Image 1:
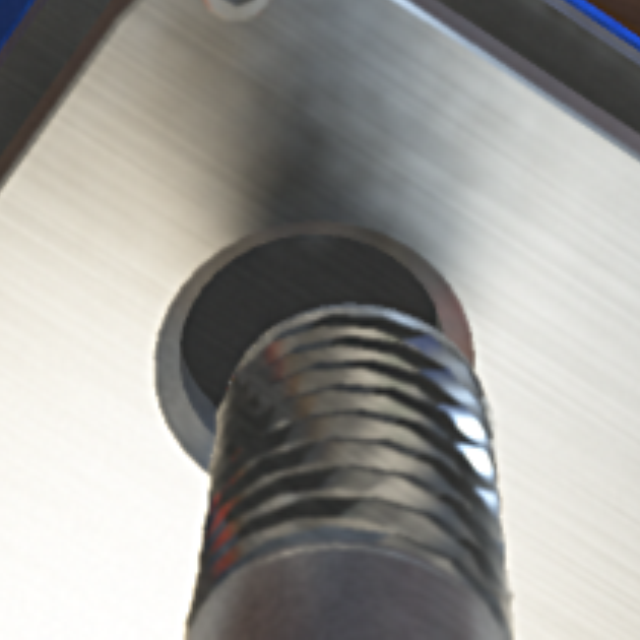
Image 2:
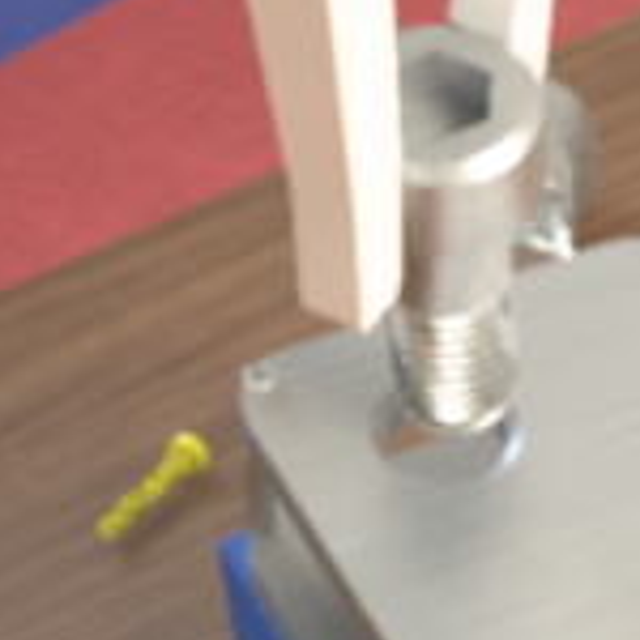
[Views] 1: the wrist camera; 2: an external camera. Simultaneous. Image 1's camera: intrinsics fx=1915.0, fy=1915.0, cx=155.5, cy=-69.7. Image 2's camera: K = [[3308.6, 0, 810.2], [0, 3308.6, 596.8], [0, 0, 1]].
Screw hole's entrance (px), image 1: [313, 368]
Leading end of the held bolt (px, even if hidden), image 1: [356, 420]
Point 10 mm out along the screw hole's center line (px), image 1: [325, 439]
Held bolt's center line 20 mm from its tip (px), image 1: [350, 588]
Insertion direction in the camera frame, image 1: [0.00, -0.28, 0.96]
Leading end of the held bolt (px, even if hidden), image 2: [454, 388]
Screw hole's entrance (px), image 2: [446, 430]
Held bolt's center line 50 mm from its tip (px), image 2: [441, 179]
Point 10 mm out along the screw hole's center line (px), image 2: [447, 387]
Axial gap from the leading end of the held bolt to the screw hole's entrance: 7.5 mm
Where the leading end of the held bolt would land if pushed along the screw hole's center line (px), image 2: [453, 420]
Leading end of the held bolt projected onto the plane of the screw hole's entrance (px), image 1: [346, 368]
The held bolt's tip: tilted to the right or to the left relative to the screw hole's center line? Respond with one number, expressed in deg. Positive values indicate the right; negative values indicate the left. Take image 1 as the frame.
7
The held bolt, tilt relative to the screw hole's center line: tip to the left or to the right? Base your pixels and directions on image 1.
Right
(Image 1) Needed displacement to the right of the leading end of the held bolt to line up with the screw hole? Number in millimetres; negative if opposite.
-2.4
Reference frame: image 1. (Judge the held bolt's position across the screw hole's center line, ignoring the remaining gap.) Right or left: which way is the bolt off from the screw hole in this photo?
It's off to the right.
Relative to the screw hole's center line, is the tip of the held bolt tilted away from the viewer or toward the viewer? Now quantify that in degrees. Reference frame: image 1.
Away, 1°
